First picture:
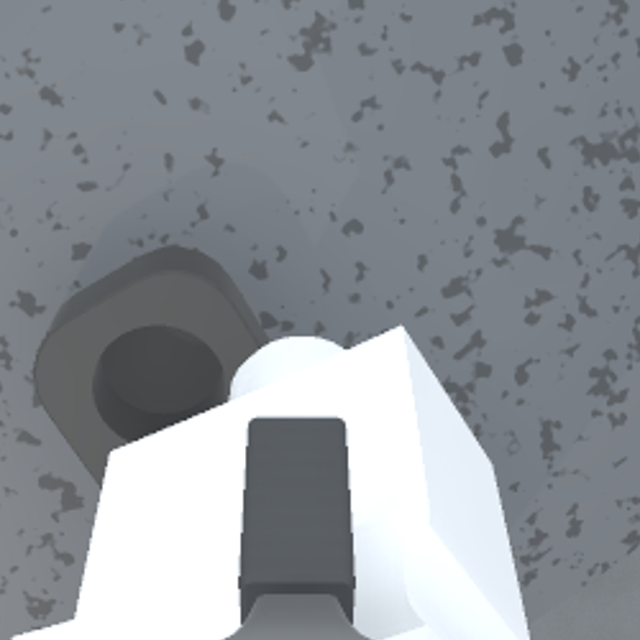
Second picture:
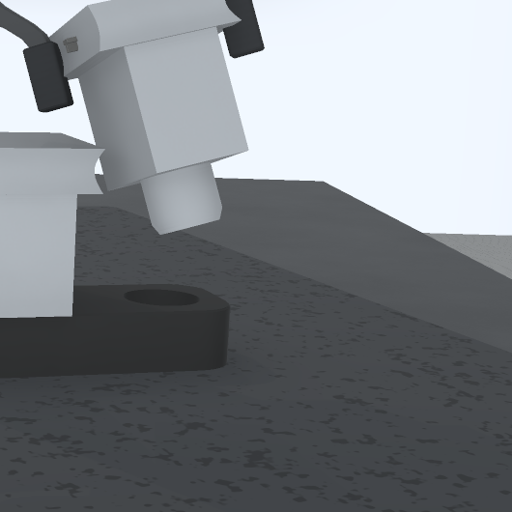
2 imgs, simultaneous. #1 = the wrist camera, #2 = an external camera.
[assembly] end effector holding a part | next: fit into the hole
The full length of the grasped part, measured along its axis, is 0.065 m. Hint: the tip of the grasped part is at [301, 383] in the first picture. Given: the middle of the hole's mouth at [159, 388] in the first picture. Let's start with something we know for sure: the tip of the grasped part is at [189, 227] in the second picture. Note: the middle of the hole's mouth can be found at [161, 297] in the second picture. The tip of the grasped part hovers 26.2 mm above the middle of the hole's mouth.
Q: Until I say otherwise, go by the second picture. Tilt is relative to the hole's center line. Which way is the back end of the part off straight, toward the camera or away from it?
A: Away from the camera, by 8.6°.
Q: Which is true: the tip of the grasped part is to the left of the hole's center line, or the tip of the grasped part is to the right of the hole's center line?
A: right
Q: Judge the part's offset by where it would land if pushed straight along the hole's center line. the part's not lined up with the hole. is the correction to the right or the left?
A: to the left
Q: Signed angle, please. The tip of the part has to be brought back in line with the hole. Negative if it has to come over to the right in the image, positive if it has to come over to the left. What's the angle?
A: 17.7°
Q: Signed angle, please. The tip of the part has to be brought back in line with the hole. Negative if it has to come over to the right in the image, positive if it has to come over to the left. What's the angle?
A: 17.7°
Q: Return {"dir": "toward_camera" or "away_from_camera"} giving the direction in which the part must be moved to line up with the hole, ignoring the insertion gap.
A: {"dir": "away_from_camera"}
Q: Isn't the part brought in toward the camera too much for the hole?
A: Yes
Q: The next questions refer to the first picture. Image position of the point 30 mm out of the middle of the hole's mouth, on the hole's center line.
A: [152, 463]
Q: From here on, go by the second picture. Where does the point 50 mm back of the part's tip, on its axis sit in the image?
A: [145, 59]
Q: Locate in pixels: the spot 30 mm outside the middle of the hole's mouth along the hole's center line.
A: [166, 201]
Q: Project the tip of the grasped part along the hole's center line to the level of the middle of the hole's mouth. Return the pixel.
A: [185, 315]
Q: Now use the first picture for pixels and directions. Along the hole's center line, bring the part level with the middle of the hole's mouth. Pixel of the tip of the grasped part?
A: [285, 329]
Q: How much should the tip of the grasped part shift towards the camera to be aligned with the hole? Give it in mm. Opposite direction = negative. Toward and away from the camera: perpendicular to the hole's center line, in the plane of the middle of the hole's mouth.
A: -9.5
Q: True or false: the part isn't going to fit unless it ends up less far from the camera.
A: False
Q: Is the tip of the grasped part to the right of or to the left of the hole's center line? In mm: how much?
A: right, 22.9 mm
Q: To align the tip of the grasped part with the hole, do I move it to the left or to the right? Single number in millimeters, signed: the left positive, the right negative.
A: 22.9
